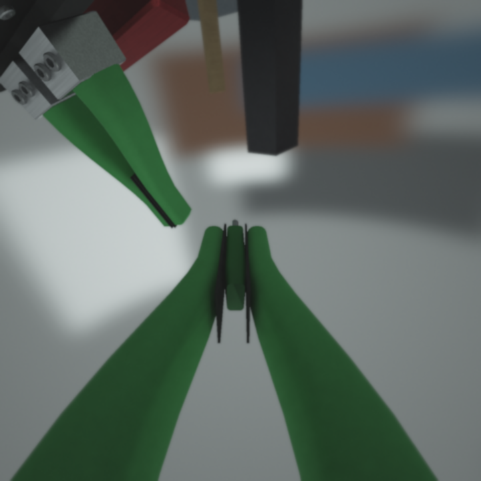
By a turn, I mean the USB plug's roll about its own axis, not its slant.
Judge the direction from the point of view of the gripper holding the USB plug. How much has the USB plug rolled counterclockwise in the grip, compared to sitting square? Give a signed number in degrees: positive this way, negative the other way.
-2
